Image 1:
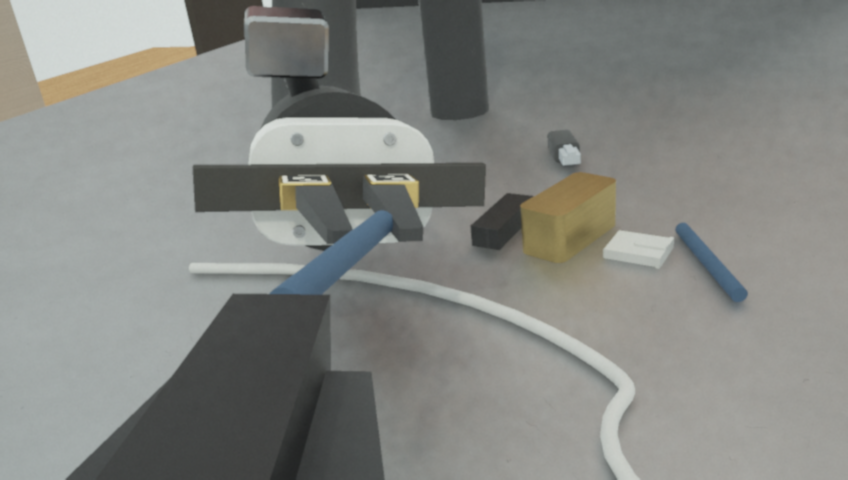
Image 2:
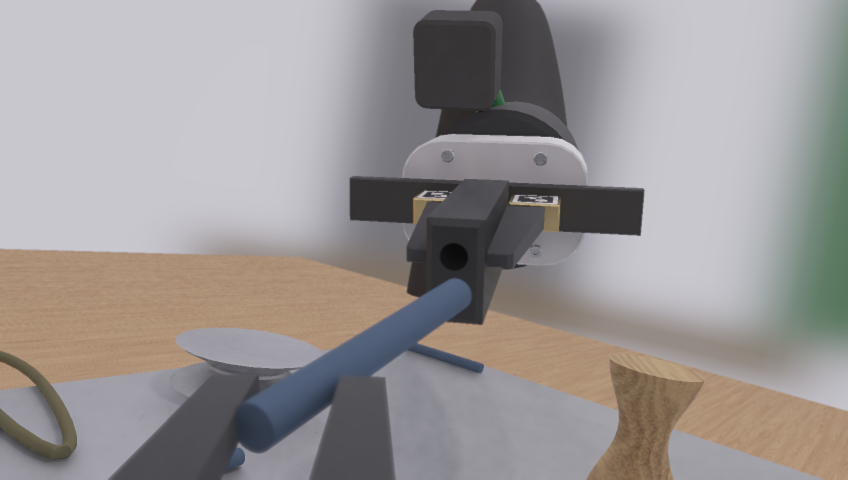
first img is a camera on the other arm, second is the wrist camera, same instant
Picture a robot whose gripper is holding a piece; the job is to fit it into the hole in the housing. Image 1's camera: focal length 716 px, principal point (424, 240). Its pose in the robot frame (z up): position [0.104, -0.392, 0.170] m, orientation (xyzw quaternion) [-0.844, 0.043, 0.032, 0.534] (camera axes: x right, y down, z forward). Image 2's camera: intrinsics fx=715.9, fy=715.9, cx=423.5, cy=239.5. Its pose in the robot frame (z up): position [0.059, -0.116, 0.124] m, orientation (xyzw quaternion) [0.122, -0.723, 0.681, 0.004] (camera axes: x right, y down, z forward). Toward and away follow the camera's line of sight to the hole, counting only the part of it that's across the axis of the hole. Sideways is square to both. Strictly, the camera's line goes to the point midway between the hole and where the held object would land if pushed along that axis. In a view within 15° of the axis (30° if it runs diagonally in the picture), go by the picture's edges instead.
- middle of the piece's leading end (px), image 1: (283, 304)
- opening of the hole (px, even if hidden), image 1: (285, 346)
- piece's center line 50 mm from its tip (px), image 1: (362, 239)
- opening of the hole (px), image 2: (453, 256)
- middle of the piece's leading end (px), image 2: (456, 294)
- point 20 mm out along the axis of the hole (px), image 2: (439, 278)
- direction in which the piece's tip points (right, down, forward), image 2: [0.43, -0.19, 0.88]
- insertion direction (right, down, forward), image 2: [0.20, -0.23, 0.95]
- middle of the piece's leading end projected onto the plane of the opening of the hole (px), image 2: (471, 264)
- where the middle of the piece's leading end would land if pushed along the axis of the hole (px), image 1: (257, 356)
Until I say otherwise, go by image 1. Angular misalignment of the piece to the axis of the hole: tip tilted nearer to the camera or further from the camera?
further
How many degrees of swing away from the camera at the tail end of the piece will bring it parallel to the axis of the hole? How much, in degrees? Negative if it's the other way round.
7
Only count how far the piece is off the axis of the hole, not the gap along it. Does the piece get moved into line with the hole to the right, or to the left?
right
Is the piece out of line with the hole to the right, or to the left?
left
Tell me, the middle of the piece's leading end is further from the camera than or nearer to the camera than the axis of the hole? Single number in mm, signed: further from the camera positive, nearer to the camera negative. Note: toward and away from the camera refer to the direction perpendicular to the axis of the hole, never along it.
3.5
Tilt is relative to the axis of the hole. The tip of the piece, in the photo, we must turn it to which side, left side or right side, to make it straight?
right
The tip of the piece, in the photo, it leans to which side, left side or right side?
left
